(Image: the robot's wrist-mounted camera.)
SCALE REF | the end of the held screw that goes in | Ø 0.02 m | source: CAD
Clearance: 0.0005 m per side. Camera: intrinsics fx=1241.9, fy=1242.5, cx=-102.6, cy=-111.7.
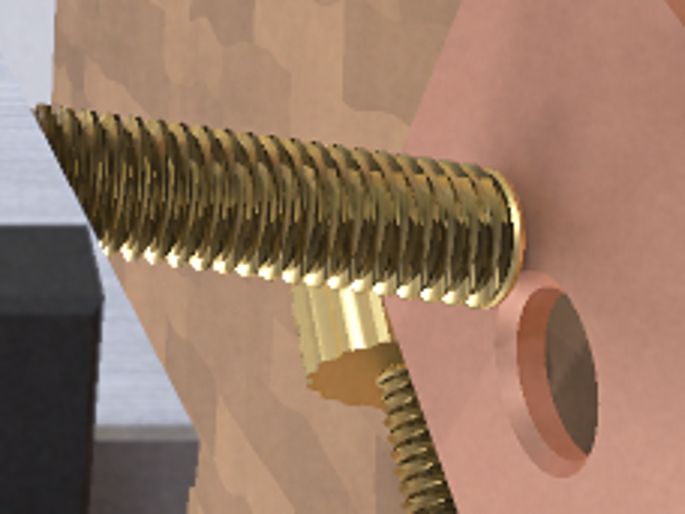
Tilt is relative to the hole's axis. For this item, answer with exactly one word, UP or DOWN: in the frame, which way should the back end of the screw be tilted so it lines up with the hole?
DOWN
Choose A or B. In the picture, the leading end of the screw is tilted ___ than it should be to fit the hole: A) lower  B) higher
A
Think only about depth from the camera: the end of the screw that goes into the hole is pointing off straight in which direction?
Away from the camera
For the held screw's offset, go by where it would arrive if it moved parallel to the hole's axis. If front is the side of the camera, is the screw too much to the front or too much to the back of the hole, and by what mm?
Too much to the back, 8.2 mm.
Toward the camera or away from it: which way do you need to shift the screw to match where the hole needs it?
Toward
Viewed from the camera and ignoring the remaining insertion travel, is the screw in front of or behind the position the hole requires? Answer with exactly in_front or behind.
behind
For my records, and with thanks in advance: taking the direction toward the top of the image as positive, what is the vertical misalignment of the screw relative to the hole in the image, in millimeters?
+16.9 mm
